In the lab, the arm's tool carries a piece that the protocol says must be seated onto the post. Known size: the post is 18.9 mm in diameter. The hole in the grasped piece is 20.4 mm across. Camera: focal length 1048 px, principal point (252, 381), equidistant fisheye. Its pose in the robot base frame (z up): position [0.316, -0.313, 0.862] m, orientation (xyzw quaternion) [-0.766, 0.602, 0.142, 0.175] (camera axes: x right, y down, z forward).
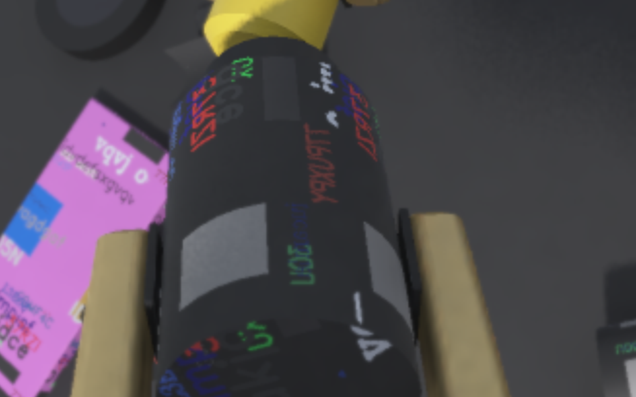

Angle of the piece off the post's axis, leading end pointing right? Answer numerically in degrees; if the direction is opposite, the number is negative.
-13
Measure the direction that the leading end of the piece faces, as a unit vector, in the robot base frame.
[0.75, 0.46, -0.48]
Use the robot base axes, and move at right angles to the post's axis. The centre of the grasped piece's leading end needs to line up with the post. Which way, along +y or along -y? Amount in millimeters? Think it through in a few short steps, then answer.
Move right ≈ -4.5 mm, along [-0.10, -0.85, -0.51]
Move farther from the camera ≈ 2.6 mm, along [-0.16, 0.52, -0.84]
y: -4.5 × -0.85 + 2.6 × 0.52 = 5.2 mm
So: 5.2 mm +y
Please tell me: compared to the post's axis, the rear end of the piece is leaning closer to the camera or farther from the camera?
closer
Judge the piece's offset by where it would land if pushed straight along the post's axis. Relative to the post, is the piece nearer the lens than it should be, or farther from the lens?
Nearer
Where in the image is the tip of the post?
(256, 56)
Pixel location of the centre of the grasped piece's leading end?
(272, 96)
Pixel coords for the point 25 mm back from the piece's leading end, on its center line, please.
(278, 203)
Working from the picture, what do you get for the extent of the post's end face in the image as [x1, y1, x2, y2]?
[212, 31, 300, 80]
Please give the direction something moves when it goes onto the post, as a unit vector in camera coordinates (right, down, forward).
[0.31, -0.93, 0.17]
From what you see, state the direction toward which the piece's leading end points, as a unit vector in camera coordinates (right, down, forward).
[-0.02, -0.78, 0.62]
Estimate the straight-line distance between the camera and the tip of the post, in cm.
16.9 cm
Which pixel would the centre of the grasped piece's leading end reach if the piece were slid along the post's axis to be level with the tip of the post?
(285, 59)
